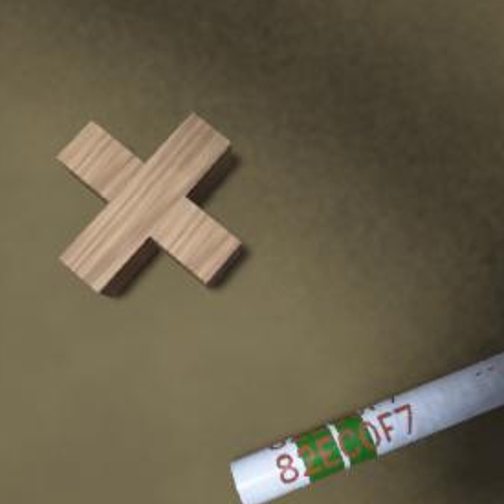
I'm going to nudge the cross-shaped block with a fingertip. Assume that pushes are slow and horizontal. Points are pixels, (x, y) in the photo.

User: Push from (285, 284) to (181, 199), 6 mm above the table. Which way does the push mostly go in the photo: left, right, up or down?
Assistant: left

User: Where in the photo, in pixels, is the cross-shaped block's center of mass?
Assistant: (151, 207)

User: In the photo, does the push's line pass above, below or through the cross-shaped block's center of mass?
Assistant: Above it

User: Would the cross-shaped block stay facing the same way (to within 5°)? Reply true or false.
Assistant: false
